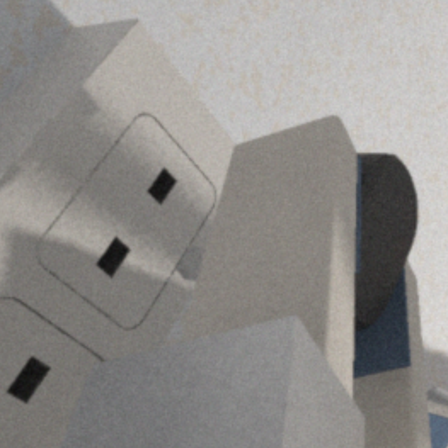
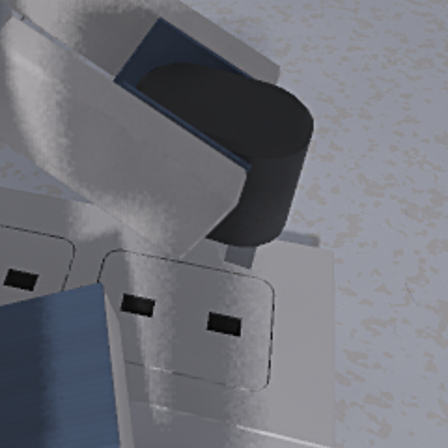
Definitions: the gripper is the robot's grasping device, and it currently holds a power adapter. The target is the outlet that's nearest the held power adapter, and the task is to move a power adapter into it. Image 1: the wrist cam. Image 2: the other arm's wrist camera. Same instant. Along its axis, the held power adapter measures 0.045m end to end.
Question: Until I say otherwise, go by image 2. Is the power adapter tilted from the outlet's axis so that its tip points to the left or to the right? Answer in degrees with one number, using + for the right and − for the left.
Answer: -3
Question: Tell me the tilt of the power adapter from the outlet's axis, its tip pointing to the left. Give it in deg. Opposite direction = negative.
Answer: 3
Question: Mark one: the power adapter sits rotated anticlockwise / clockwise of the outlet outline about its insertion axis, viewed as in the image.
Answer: clockwise
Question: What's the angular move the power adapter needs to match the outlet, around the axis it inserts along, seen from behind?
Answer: 7 degrees counterclockwise
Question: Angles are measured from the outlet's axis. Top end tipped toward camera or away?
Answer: toward
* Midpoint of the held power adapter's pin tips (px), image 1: (212, 225)
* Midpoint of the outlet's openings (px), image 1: (139, 220)
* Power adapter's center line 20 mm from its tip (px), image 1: (283, 231)
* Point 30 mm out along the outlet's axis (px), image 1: (226, 229)
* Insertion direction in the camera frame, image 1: [-0.85, -0.01, 0.53]
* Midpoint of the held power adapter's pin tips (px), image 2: (192, 245)
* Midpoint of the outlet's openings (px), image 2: (180, 314)
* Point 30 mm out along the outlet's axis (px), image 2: (192, 230)
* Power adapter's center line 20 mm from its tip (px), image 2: (205, 186)
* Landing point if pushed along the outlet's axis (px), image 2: (182, 315)
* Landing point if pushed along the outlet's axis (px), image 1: (140, 218)
